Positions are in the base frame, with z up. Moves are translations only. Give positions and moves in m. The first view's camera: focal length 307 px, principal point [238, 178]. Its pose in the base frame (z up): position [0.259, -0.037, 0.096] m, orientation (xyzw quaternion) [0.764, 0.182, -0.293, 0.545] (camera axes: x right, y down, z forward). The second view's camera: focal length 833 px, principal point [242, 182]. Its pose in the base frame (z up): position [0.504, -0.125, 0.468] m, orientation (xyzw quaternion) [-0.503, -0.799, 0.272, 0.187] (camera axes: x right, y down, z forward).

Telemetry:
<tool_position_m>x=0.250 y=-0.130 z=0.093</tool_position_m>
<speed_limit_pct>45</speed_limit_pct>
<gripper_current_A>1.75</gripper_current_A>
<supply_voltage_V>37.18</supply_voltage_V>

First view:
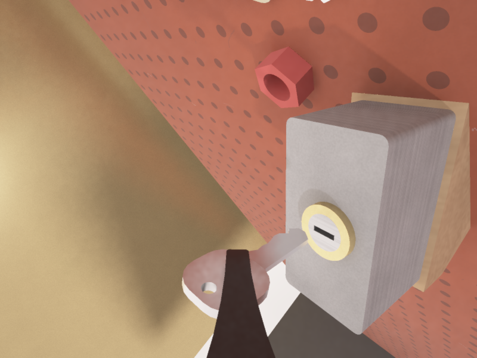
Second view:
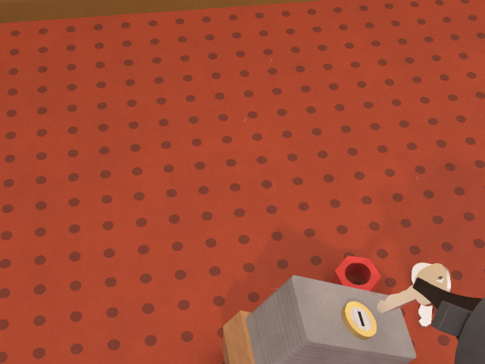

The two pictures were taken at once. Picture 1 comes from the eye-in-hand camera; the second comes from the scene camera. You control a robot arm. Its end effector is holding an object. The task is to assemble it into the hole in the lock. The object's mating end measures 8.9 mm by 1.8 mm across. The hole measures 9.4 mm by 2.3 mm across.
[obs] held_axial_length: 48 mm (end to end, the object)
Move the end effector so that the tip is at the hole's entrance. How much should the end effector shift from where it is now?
x=0.006 y=-0.007 z=-0.007
